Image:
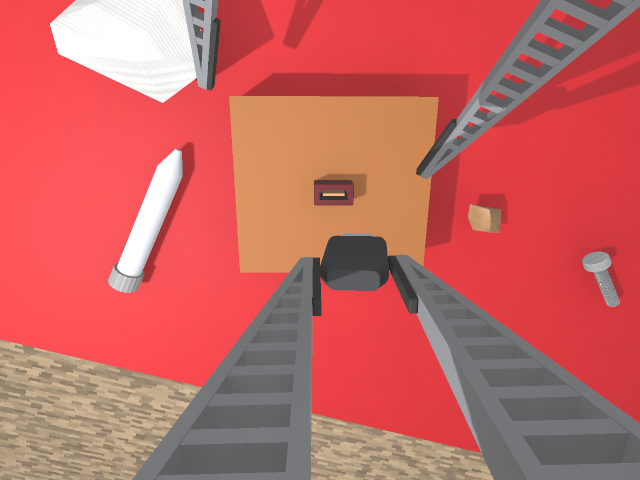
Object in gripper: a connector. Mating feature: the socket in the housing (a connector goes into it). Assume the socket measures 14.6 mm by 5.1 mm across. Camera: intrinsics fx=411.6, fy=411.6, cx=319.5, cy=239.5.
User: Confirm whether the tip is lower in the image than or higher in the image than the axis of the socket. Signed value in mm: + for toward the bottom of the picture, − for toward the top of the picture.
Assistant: +2
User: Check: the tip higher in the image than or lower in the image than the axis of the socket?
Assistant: Lower
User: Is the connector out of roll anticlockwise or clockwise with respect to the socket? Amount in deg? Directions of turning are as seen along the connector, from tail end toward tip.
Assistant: 2° anticlockwise
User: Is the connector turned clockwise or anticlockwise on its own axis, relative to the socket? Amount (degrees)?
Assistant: 2° anticlockwise
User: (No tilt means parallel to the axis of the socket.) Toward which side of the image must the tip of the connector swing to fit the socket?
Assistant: Left
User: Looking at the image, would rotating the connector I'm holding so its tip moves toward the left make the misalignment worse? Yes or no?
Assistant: No
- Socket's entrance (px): (333, 194)
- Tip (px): (357, 238)
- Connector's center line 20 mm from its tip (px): (355, 258)
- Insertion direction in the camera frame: [-0.01, -0.32, 0.95]
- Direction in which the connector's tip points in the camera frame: [0.12, -0.32, 0.94]
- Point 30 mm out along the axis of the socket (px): (336, 209)
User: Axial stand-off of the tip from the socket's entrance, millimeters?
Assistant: Hard to tell when looking along the axis: roughly 55 to 77 mm. A side view would settle it.
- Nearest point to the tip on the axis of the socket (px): (341, 233)
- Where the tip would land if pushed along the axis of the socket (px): (345, 199)
